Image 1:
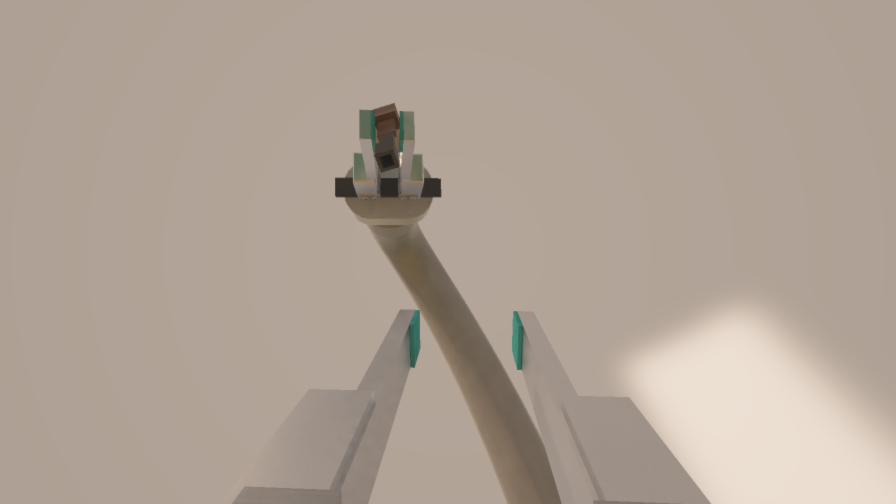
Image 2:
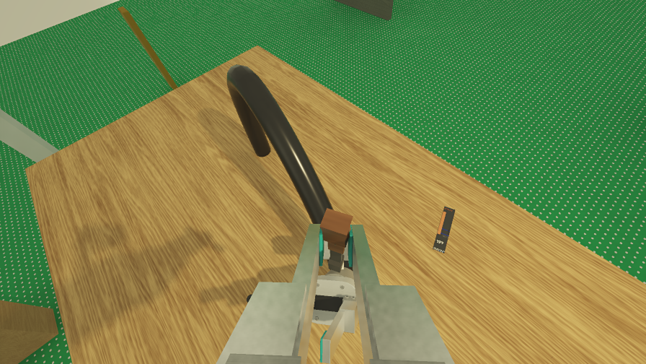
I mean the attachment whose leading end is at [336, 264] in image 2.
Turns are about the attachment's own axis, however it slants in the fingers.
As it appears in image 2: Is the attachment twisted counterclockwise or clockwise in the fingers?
Clockwise
